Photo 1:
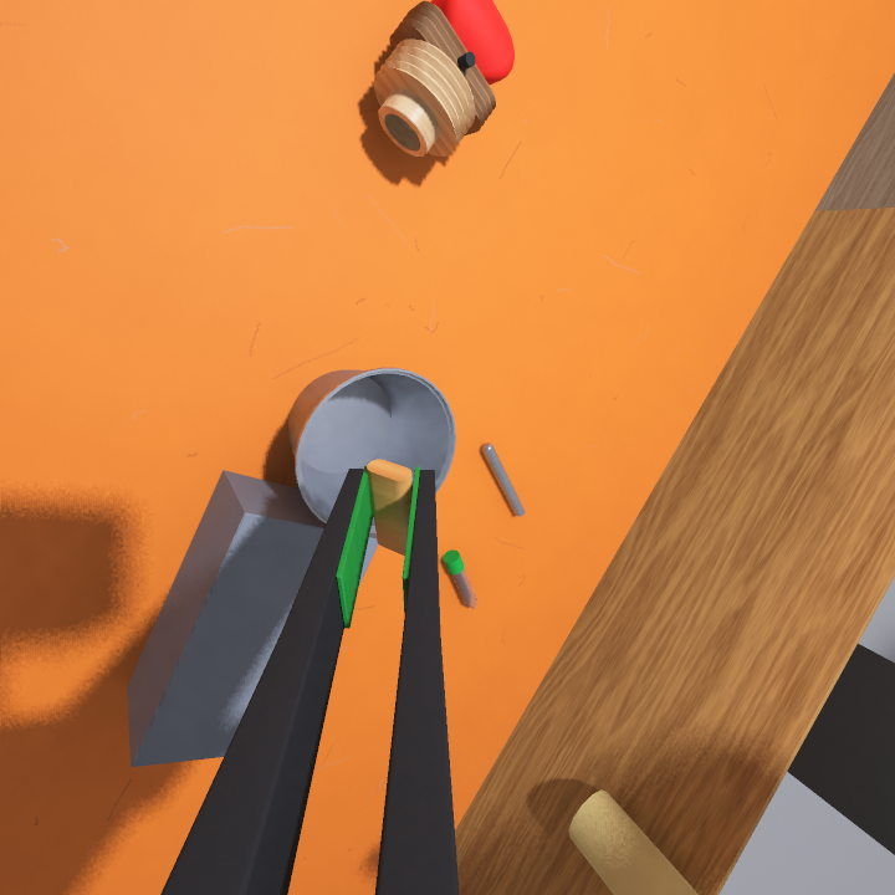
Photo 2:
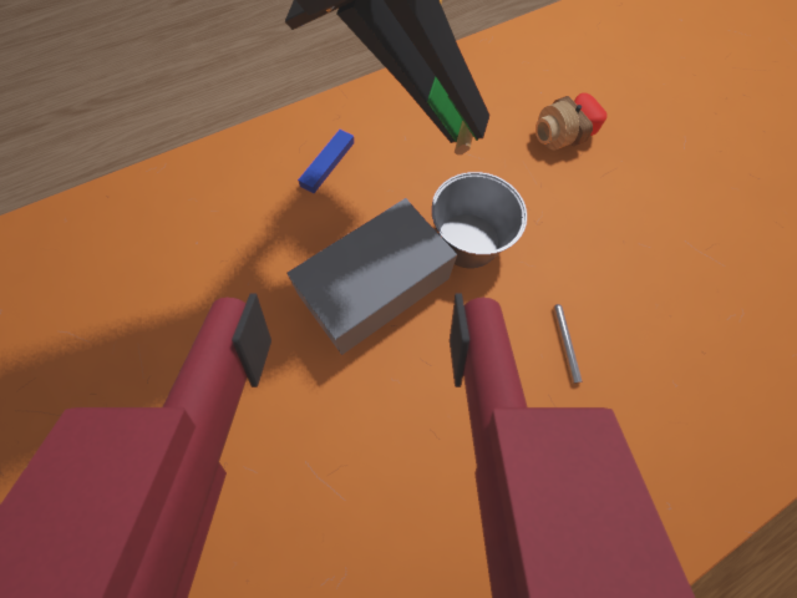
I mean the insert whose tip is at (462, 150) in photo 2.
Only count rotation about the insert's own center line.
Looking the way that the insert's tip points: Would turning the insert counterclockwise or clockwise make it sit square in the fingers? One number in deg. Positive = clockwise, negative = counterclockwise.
-29

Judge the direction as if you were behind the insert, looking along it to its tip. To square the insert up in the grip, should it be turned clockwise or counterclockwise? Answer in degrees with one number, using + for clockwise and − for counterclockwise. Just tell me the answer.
-29

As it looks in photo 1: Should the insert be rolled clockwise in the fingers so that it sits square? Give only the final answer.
no

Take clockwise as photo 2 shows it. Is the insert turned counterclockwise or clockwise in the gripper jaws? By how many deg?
counterclockwise, 29 degrees
